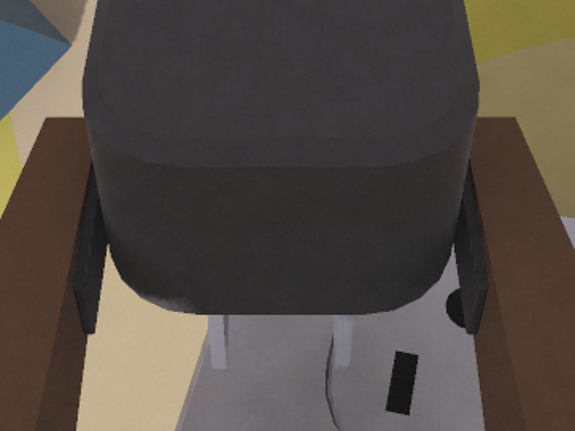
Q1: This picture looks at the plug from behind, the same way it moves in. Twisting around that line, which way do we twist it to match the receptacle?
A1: Clockwise.
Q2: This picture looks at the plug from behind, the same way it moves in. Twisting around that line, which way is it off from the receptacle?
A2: Counterclockwise.
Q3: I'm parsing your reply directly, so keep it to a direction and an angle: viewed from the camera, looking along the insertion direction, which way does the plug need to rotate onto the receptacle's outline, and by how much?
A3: clockwise 13°
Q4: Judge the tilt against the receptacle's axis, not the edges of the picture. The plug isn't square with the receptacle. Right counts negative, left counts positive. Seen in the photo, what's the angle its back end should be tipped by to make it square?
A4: 2°
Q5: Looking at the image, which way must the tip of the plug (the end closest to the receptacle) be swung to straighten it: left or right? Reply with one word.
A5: right
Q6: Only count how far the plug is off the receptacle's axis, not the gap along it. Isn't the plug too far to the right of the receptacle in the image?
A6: No
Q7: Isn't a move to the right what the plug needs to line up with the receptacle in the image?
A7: Yes
